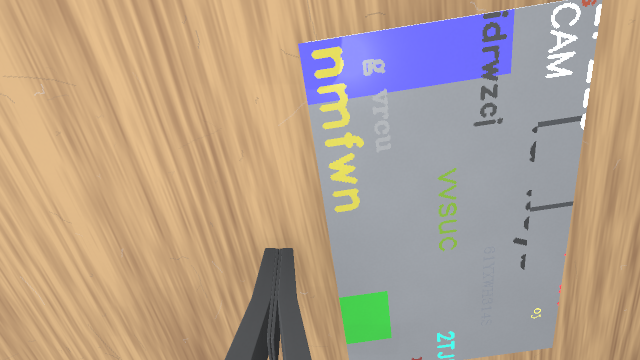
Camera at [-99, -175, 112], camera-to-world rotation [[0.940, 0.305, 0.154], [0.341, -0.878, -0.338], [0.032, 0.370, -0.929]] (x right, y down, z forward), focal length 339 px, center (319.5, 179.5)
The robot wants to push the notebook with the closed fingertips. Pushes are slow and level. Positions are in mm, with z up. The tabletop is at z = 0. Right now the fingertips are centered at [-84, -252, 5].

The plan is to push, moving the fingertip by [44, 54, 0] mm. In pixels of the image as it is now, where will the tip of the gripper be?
[450, 177]

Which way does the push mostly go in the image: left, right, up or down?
right

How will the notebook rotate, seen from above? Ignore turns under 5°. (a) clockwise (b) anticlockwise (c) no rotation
a
